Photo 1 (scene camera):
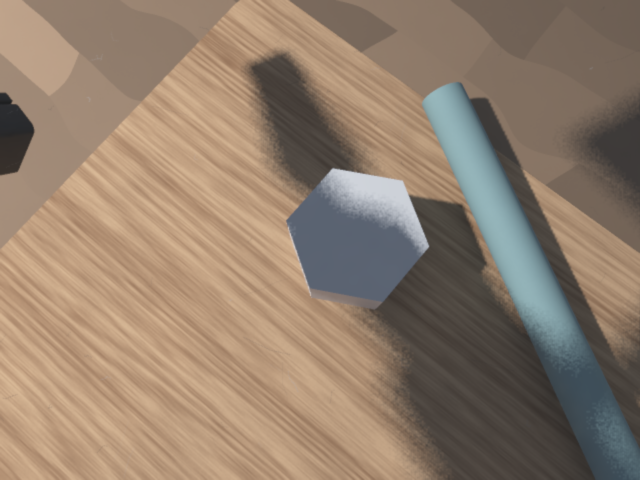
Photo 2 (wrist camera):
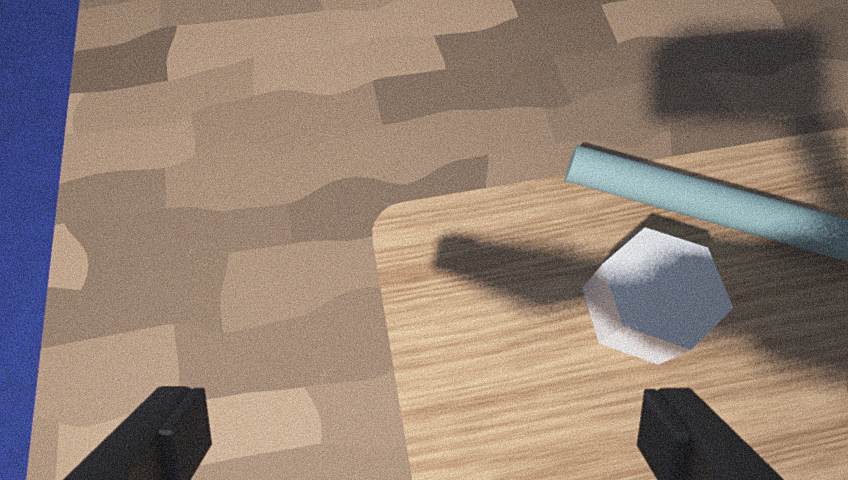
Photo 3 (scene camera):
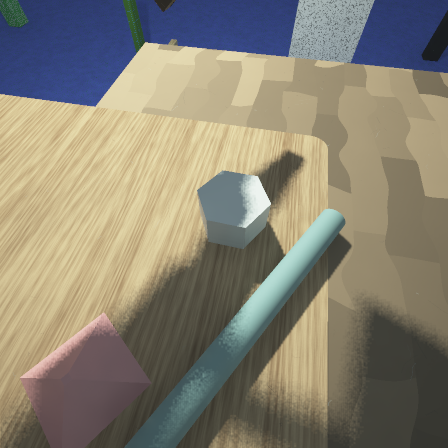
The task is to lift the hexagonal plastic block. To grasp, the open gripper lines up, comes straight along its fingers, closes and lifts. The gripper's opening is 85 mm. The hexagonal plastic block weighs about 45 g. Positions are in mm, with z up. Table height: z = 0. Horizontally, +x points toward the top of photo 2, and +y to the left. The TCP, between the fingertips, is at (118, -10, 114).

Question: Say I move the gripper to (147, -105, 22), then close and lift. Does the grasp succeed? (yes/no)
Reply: no
